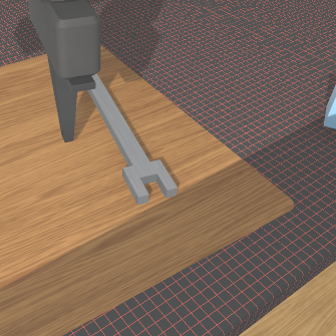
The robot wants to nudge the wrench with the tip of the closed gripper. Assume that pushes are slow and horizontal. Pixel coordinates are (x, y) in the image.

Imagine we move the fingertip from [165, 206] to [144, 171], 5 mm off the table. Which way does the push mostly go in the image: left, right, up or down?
up

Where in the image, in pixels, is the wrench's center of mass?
[121, 133]

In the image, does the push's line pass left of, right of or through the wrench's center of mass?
Through it

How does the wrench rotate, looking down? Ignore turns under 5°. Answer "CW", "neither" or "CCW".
neither
